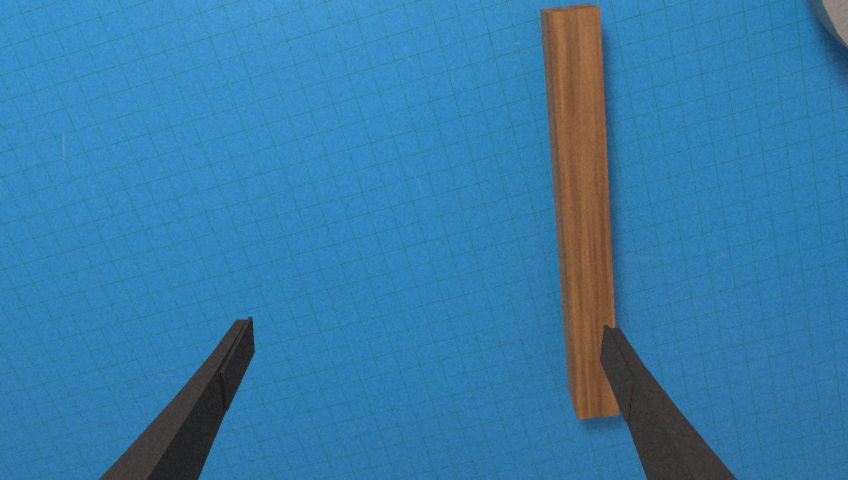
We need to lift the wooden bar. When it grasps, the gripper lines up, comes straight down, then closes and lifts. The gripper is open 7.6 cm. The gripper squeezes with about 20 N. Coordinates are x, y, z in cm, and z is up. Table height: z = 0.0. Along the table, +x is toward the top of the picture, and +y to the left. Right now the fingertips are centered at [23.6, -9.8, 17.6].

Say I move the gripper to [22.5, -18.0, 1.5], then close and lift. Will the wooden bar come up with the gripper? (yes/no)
yes

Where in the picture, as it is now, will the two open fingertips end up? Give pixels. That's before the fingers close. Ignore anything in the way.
[535, 180] and [714, 184]

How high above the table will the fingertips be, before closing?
1.5 cm

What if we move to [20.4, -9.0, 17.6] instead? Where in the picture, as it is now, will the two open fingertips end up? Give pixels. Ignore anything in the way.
[227, 457] and [552, 465]

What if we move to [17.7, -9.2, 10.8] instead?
[297, 396] and [526, 401]

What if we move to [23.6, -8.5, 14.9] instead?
[225, 283] and [525, 290]

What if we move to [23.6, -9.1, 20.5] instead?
[176, 409] and [593, 419]

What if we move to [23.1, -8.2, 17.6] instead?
[183, 353] and [526, 361]

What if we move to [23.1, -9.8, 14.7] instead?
[281, 299] and [576, 305]

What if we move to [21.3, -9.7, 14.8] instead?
[281, 363] and [567, 370]

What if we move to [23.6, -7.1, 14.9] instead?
[171, 284] and [472, 291]
